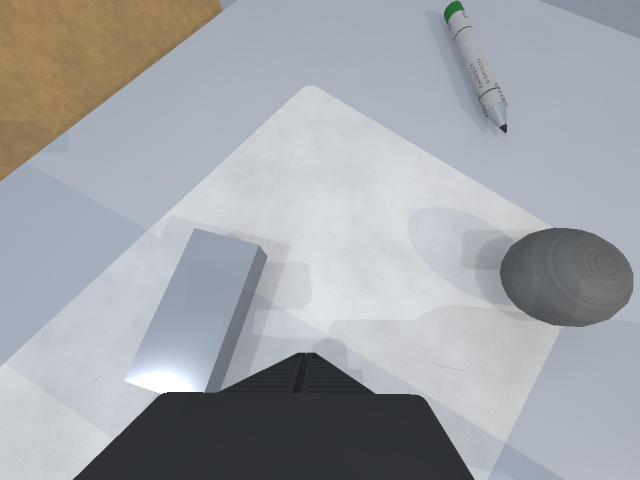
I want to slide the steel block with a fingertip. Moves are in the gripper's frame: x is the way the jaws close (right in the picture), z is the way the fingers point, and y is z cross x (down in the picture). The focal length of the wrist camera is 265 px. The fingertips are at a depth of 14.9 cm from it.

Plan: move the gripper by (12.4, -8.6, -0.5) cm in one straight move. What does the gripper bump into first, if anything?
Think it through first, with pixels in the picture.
Path of the gripper's tip: (306, 358) to (539, 203)
Height above the table: 1.1 cm to 4.6 cm
Nothing is in the way.
Answer: Nothing
